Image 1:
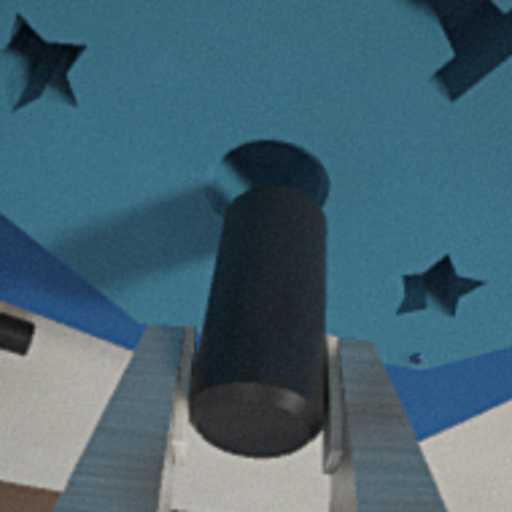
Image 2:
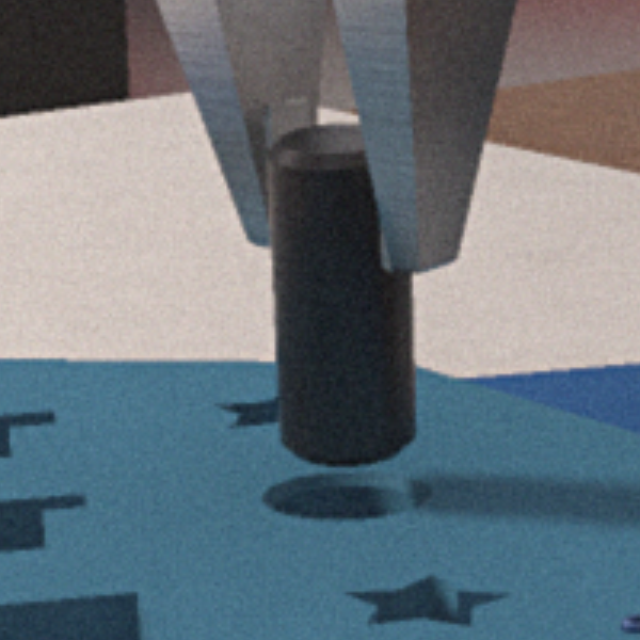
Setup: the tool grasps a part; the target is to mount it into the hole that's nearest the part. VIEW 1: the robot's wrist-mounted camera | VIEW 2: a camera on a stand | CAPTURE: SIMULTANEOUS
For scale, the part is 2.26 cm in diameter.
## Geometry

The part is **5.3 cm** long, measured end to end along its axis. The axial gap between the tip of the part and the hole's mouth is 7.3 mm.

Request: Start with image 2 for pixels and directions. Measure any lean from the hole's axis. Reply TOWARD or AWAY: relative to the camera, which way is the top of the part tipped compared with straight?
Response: TOWARD

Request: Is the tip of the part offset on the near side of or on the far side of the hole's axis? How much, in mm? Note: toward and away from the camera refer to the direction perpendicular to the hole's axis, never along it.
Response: far side, 3.9 mm

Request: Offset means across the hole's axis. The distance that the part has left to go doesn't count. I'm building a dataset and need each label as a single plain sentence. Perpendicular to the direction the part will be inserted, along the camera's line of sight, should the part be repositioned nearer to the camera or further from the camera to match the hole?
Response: It should be repositioned nearer to the camera.

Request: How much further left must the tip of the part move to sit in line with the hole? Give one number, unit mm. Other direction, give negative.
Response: 0.6

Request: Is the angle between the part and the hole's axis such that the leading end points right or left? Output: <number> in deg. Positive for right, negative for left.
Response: 0
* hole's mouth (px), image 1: x=266, y=188
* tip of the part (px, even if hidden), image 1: x=276, y=221
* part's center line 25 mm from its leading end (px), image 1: x=267, y=306
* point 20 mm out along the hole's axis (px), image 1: x=264, y=254
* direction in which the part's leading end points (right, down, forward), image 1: [0.11, -0.81, 0.57]
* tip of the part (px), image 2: x=348, y=446
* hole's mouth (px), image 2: x=346, y=495
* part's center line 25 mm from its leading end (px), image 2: x=343, y=303
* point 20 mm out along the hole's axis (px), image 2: x=343, y=378
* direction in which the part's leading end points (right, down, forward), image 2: [0.09, 0.91, 0.40]
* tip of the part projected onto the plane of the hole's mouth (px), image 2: x=349, y=488
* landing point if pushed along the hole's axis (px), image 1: x=276, y=199
